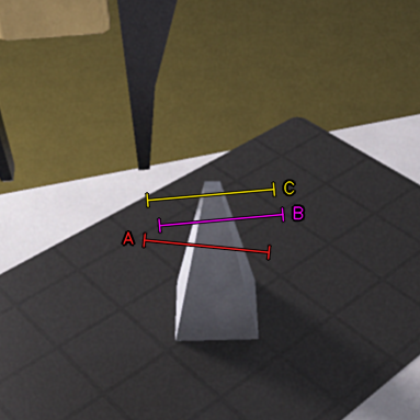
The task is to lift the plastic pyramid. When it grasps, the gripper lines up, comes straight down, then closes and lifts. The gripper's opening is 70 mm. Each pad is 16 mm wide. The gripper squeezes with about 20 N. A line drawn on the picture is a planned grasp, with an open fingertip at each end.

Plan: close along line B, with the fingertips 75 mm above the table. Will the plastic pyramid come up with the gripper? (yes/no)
yes
